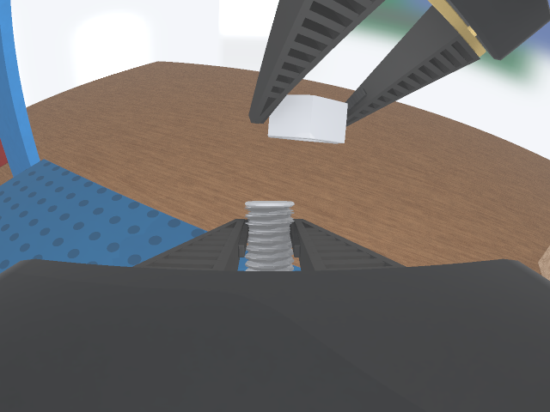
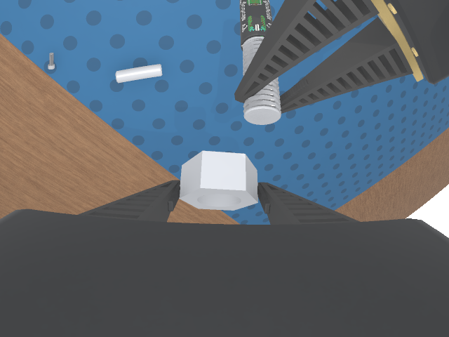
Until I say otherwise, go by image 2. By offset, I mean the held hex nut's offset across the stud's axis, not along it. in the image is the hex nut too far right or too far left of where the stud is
too far left
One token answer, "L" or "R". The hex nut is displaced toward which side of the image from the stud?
L
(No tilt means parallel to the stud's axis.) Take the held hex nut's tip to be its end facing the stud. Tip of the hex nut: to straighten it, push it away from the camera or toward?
Toward
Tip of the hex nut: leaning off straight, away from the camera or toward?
Away
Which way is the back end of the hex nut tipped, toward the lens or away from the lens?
Toward the lens
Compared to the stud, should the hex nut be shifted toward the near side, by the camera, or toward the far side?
Toward the near side, 1 mm.
